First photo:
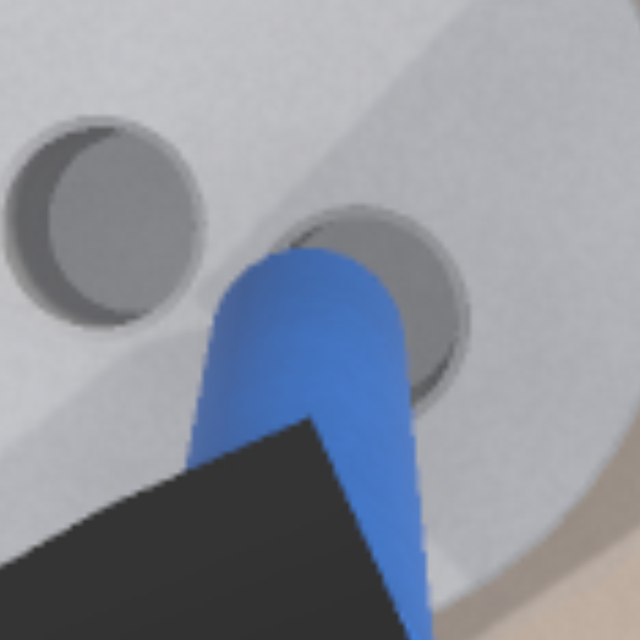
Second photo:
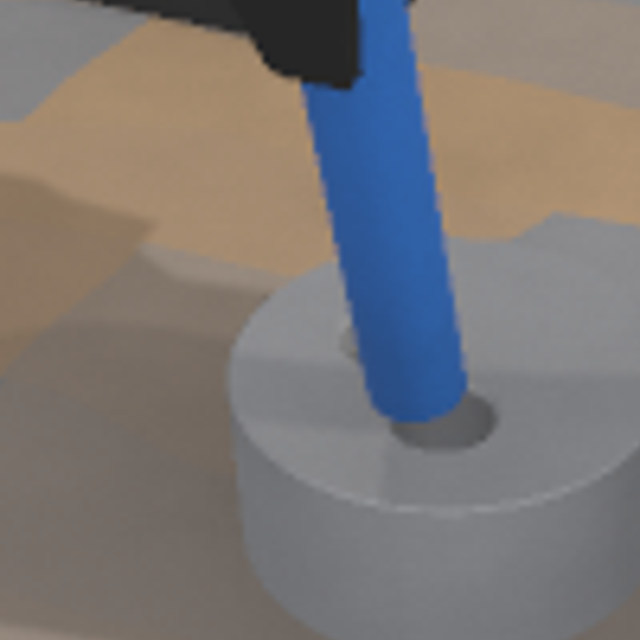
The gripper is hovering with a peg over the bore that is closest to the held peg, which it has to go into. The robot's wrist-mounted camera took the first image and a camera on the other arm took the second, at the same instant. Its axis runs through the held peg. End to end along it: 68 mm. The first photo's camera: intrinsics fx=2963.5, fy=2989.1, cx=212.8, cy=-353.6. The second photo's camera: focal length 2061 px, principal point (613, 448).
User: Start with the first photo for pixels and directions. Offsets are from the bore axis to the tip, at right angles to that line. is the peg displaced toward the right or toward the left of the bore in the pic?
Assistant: toward the left
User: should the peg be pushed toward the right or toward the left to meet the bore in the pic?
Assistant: toward the right
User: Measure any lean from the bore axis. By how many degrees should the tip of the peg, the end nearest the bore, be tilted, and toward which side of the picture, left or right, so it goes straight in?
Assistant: 2° to the right
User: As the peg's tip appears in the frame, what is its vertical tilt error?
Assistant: Tip tilted up
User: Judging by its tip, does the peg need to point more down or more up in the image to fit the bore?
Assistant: down
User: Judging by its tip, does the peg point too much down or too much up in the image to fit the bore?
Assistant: up
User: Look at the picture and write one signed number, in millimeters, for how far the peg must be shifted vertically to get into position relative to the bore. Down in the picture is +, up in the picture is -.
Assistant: -1 mm
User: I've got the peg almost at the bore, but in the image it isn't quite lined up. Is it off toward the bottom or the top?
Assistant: bottom
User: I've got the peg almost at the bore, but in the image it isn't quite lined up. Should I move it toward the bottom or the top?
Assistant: top
